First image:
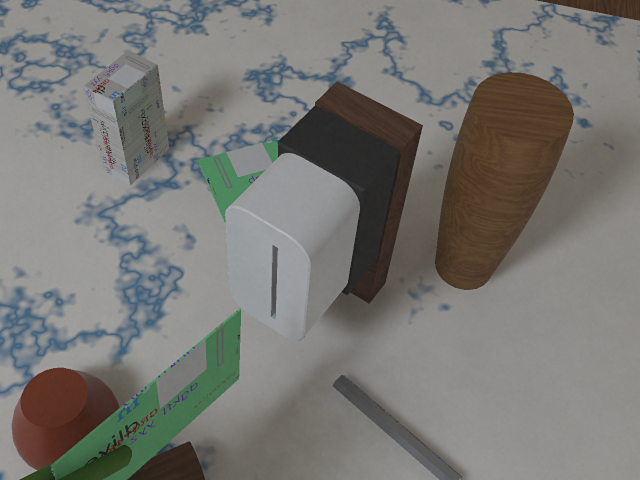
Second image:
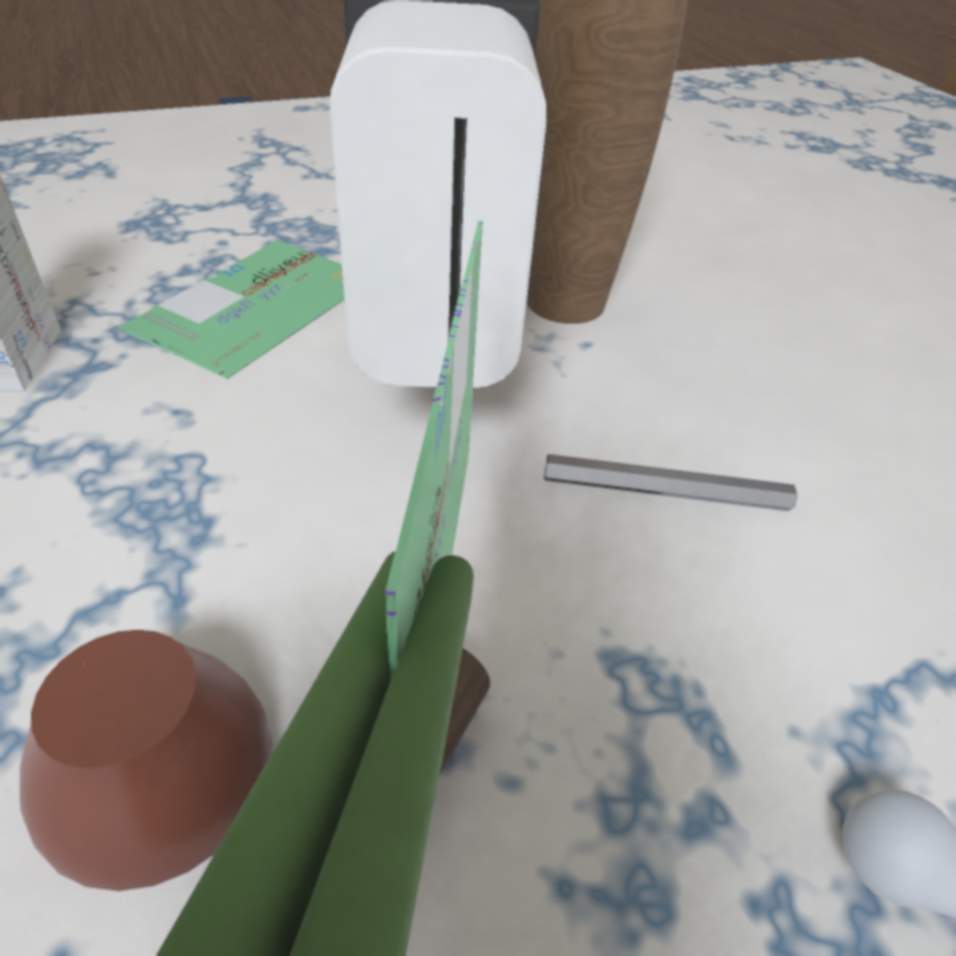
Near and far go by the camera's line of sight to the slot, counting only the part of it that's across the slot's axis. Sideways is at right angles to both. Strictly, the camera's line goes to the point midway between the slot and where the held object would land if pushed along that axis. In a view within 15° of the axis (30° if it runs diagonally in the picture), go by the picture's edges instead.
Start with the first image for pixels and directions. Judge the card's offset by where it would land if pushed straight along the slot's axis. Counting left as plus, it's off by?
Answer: -5.8 mm
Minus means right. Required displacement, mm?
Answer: 5.8 mm
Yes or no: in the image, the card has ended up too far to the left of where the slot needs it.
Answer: No
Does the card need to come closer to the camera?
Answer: Yes.
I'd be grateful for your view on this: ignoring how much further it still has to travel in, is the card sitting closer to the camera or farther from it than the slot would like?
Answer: farther
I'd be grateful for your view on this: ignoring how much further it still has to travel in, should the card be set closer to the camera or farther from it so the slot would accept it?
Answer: closer
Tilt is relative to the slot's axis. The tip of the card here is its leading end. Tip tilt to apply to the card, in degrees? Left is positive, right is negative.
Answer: +8°
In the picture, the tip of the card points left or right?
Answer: right
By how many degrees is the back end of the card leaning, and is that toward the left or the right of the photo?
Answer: 8°, toward the left.
